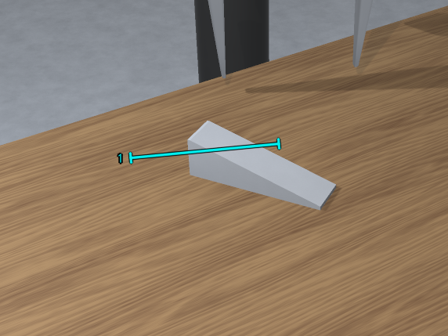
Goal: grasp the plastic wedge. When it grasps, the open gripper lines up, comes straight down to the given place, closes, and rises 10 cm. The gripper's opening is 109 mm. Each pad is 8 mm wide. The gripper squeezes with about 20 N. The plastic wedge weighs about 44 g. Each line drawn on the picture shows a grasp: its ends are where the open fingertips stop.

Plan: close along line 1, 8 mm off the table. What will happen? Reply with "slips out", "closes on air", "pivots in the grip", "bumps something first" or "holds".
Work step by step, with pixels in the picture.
Open fingertips: [130, 157] and [278, 143]
Way in: clear.
The fingers overlap it by 22 mm from their tips.
They meet a corner or a slope.
That's too steep for friction to hold.
Answer: slips out
